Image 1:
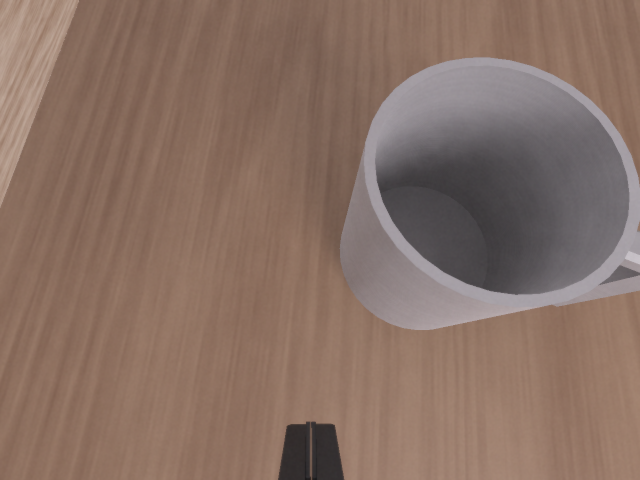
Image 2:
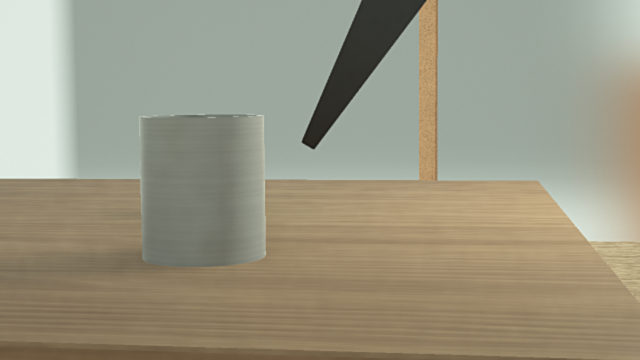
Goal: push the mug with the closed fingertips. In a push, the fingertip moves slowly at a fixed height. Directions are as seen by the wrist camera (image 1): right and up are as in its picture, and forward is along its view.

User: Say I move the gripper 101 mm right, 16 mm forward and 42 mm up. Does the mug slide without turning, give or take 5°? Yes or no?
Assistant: Yes
